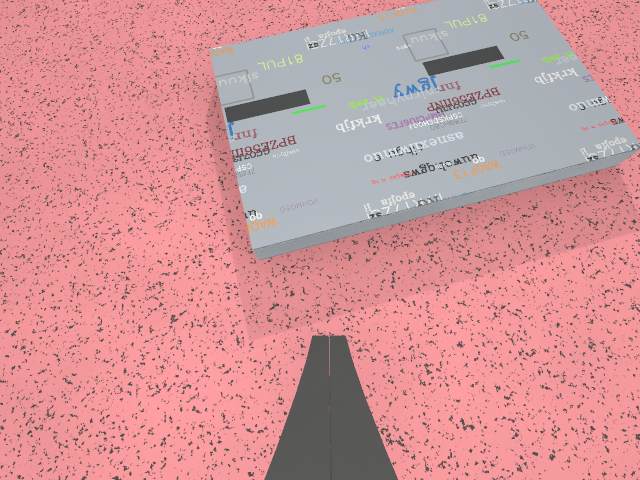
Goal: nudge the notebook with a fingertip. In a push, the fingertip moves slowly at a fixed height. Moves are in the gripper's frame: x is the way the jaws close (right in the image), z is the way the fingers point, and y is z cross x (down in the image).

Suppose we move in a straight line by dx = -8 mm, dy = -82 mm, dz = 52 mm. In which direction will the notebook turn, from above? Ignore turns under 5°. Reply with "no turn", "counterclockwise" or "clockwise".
clockwise
